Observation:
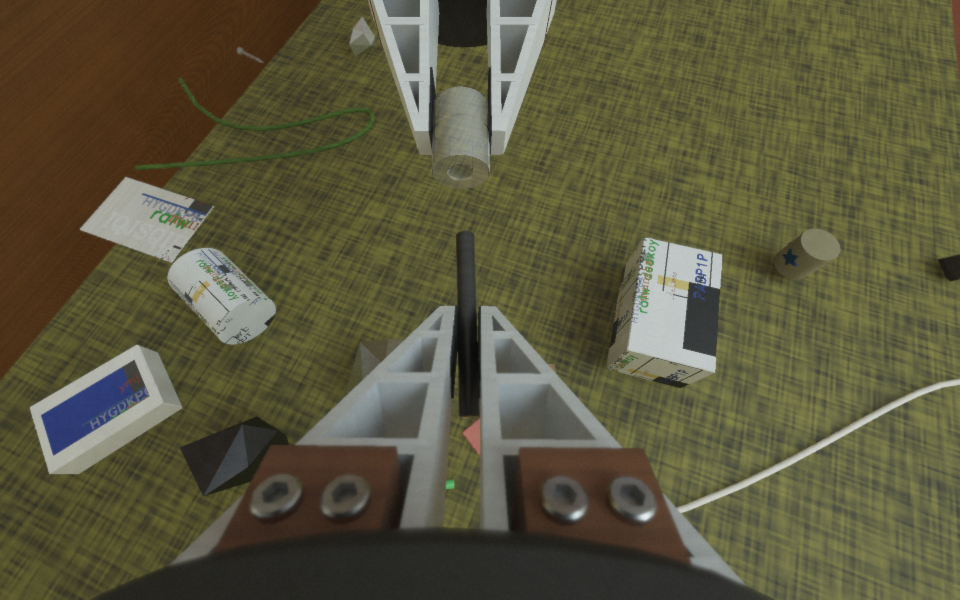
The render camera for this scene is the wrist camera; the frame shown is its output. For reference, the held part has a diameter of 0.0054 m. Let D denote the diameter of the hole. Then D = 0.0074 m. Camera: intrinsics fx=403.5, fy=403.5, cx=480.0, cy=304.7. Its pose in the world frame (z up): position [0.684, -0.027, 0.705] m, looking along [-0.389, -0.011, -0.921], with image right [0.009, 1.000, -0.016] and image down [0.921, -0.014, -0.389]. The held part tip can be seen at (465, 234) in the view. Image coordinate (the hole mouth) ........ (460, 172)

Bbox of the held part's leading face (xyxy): [455, 230, 474, 238]
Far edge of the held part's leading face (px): (465, 238)
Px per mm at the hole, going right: 3.3
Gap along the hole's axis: 19.5 mm
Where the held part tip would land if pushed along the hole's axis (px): (465, 175)
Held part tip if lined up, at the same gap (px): (460, 232)
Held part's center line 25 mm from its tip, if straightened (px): (465, 318)
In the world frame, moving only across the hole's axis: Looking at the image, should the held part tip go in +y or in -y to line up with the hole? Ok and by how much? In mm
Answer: -y, 1.2 mm
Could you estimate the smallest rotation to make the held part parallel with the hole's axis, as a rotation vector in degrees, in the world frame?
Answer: [0, 3, -1]
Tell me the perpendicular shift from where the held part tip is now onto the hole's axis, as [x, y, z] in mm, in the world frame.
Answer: [0.2, -1.2, 1.5]
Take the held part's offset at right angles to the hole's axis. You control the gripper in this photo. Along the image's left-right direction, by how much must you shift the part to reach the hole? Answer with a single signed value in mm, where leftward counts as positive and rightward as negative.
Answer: +1.2 mm
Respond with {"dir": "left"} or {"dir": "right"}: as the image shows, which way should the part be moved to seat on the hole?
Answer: {"dir": "left"}
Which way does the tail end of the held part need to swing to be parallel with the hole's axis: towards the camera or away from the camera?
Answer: Away
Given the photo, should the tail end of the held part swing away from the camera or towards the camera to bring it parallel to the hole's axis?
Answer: Away
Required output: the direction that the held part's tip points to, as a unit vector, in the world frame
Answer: [-1.00, -0.02, 0.08]
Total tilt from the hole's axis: 3°
